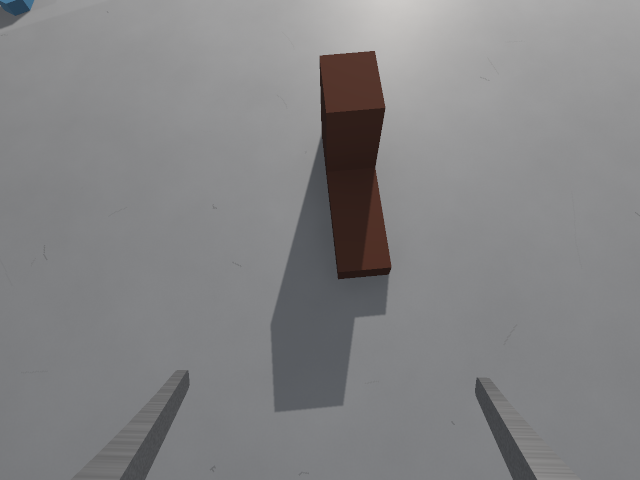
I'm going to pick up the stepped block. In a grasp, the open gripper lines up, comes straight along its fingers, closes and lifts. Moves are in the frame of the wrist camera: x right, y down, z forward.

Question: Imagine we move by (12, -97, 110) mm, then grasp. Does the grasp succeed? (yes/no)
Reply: yes

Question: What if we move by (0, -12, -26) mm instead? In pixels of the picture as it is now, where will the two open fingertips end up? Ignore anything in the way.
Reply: (159, 361) and (512, 369)

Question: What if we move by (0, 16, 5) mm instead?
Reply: (193, 422) and (470, 430)
